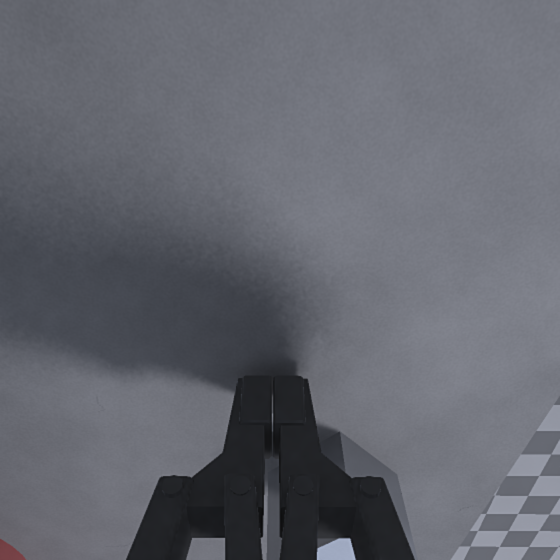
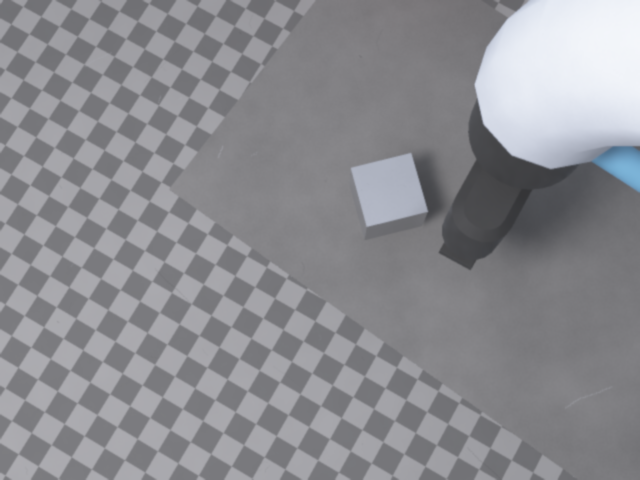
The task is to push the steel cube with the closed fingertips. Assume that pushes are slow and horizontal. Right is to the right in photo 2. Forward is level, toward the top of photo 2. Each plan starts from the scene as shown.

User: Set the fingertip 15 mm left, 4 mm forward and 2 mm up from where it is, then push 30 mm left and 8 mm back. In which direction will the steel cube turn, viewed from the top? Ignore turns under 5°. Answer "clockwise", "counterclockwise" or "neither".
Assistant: clockwise

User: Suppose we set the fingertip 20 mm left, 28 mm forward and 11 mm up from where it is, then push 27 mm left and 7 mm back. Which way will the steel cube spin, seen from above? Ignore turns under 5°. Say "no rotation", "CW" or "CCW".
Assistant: CCW

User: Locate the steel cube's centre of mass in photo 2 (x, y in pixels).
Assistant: [387, 197]
